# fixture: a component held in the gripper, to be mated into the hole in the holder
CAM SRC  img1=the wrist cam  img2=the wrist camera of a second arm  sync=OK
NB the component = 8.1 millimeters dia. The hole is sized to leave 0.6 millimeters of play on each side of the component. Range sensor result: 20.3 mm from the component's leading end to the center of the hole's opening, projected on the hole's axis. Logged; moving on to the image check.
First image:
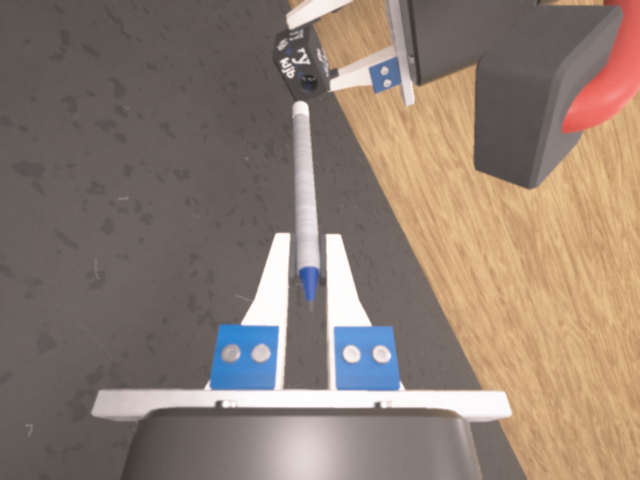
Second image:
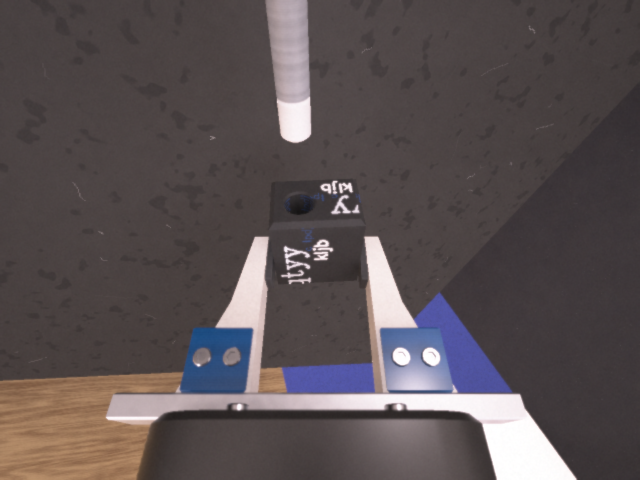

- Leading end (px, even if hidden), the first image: [300, 107]
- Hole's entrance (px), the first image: [308, 84]
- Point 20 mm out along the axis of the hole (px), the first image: [308, 104]
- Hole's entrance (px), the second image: [299, 202]
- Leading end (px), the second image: [296, 135]
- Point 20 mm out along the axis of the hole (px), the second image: [295, 146]
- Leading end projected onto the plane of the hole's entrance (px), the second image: [299, 193]
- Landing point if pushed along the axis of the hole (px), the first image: [301, 87]
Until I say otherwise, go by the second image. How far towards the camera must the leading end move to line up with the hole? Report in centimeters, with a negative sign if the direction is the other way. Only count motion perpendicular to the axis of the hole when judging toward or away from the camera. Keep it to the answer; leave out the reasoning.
0.45
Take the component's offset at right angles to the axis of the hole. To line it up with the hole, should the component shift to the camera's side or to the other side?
the camera's side
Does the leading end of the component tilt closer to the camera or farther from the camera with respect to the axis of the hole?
Farther
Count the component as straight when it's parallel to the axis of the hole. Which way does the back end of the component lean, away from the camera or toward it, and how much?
Toward the camera, 3 degrees.
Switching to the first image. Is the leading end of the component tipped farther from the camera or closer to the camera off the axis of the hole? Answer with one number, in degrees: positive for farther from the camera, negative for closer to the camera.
1
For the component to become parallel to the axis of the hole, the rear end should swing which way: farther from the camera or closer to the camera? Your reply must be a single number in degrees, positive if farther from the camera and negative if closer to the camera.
1
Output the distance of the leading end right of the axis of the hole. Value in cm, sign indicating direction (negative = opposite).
-0.41
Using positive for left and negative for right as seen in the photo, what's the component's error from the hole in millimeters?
+4.1 mm
